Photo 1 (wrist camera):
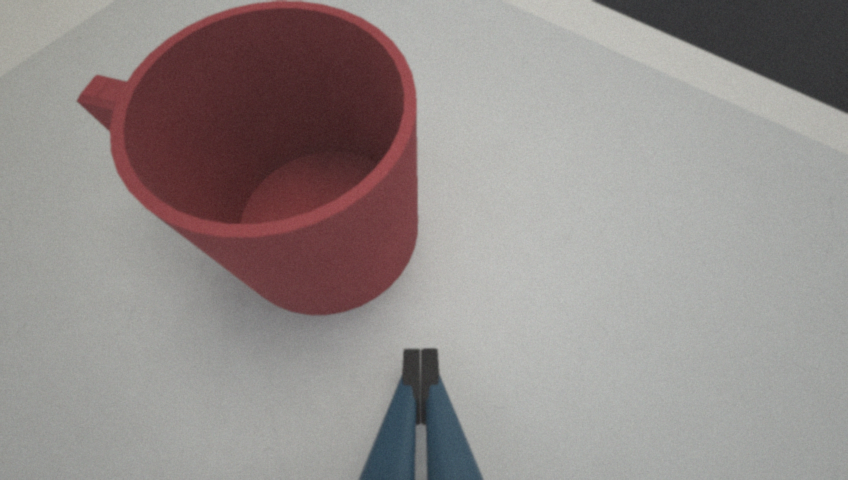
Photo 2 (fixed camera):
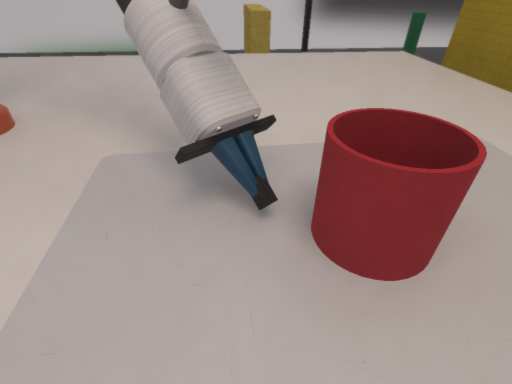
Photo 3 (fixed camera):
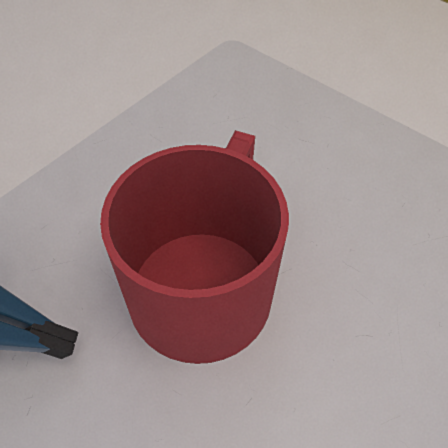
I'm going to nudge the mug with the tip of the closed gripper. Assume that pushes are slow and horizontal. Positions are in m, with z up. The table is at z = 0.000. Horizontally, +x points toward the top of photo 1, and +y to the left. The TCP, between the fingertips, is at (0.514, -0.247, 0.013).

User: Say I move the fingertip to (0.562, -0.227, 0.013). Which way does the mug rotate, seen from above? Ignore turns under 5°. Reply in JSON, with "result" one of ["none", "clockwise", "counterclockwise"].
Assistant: {"result": "counterclockwise"}
